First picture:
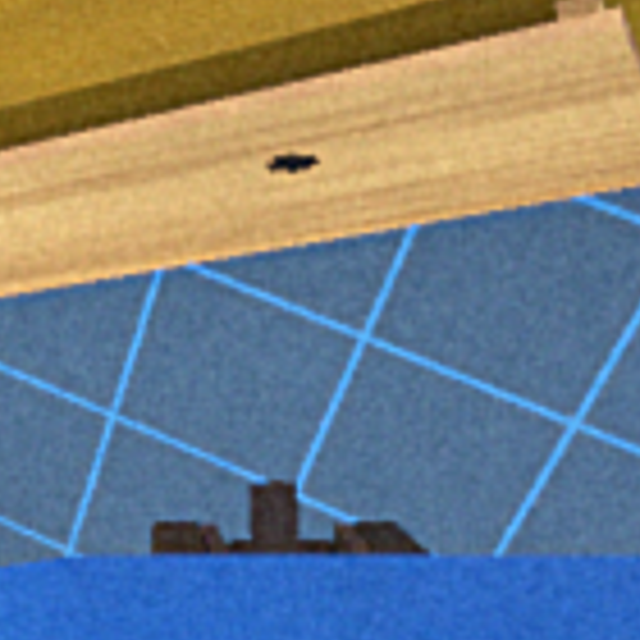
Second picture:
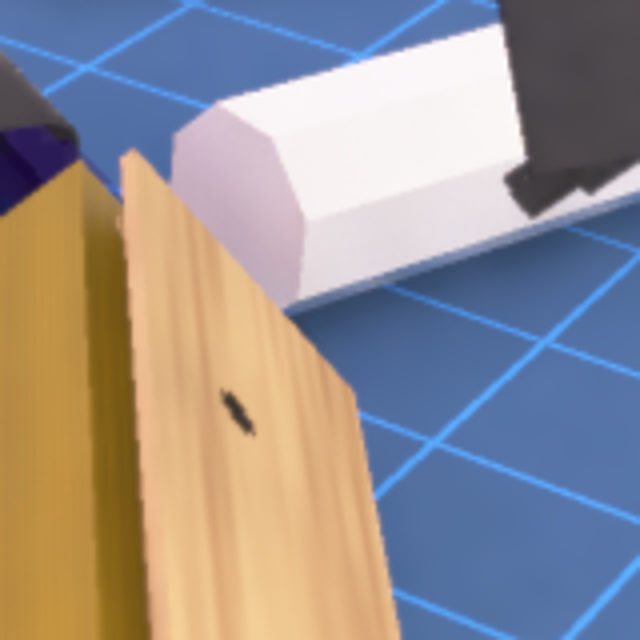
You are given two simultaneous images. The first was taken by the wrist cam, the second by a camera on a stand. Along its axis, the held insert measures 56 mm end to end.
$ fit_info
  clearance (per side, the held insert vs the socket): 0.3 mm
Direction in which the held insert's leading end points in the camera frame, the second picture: [-0.76, 0.53, 0.38]
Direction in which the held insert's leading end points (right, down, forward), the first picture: [0.00, -0.98, 0.19]
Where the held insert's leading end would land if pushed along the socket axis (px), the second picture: [219, 402]
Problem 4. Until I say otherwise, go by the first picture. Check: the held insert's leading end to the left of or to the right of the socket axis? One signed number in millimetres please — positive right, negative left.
-2.6
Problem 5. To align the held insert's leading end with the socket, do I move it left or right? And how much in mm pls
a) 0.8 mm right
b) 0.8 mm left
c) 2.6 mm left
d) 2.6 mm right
d
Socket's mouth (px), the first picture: [292, 163]
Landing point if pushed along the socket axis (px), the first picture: [263, 156]
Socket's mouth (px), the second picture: [238, 412]
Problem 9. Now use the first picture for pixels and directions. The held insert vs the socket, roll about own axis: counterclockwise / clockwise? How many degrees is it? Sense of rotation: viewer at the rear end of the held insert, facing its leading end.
22° clockwise
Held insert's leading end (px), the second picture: [517, 198]
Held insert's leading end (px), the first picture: [273, 484]
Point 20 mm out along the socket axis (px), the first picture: [300, 380]
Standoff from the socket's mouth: 29.4 mm
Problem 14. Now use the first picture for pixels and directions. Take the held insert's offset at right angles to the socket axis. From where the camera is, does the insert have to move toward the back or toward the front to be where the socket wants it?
back
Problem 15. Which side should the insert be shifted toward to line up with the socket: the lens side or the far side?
the far side
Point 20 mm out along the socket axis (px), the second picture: [435, 278]
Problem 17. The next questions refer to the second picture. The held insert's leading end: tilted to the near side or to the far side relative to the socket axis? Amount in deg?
0°
